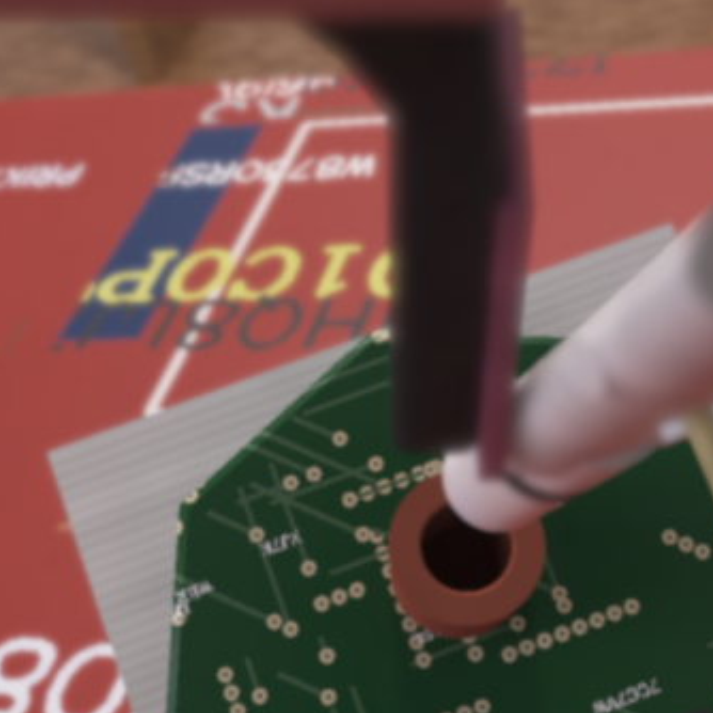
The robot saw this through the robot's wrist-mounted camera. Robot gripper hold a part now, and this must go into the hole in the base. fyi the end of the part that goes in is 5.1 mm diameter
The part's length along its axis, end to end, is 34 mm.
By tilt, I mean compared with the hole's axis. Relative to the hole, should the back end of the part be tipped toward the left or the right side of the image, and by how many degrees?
Toward the left side, 10 degrees

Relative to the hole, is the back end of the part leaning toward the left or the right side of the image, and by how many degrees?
Toward the right side, 10 degrees
